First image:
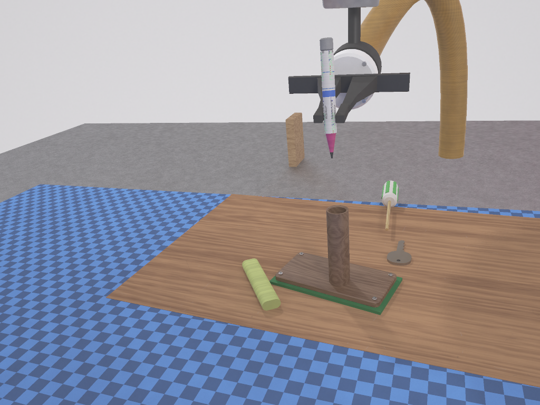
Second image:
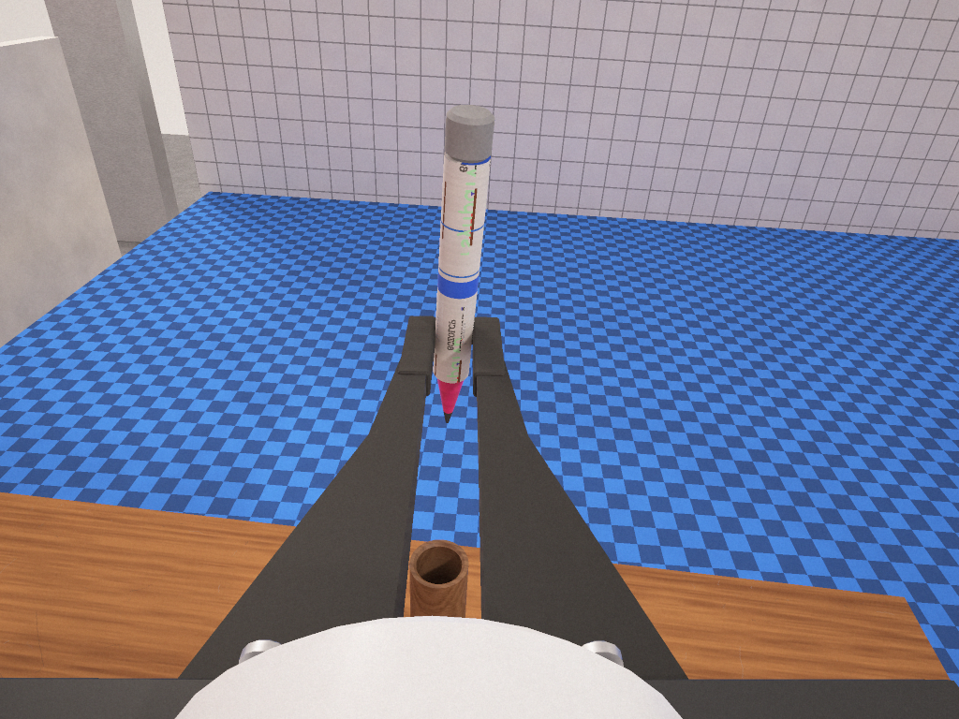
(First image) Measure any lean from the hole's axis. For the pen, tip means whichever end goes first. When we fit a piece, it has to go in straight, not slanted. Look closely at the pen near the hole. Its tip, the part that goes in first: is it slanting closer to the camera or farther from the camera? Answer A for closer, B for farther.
A
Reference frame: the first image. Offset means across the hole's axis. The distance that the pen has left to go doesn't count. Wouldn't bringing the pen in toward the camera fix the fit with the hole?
No
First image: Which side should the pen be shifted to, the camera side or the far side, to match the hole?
The far side, 11.5 mm.
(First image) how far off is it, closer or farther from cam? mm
closer, 11.5 mm
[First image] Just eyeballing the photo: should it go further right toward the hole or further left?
It should go further right.
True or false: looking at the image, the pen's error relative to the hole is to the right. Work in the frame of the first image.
False
